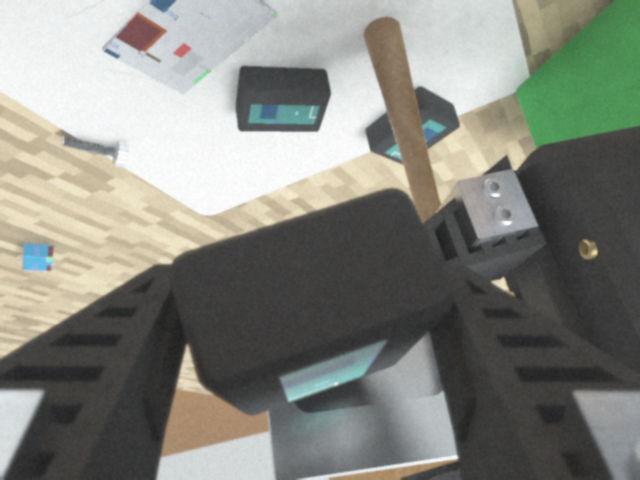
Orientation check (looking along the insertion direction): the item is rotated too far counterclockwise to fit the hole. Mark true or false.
True
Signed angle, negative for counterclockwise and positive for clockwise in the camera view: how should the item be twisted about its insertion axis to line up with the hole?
11.4°
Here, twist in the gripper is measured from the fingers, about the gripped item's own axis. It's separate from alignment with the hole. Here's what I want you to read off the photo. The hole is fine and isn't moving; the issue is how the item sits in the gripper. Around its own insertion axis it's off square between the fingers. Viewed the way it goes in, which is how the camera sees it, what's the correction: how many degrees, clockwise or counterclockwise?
19.3 degrees clockwise
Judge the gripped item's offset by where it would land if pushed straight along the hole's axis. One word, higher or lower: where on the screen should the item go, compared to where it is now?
higher
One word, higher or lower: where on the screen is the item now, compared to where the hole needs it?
lower
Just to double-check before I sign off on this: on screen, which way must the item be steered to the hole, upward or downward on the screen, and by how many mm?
Upward, 1.2 mm
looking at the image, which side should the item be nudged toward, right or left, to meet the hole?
right
